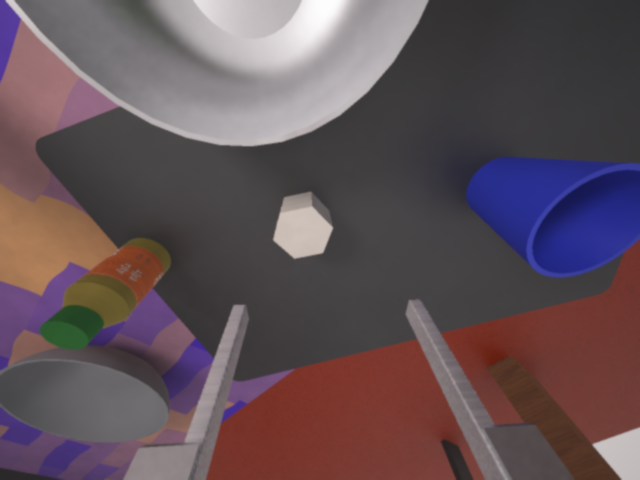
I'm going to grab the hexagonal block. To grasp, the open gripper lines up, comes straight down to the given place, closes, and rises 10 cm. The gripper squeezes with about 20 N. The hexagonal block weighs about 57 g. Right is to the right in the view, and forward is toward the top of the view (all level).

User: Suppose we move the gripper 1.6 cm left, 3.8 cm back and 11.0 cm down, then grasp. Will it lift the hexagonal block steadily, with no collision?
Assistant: No.

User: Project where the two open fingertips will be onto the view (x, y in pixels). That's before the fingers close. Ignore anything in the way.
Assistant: [260, 255] and [342, 253]

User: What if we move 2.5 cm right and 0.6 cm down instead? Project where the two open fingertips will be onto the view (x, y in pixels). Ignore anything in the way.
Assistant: [299, 300] and [448, 296]

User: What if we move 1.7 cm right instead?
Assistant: [282, 308] and [438, 304]

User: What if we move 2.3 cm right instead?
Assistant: [294, 308] and [449, 303]

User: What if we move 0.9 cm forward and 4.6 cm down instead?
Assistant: [261, 247] and [382, 245]
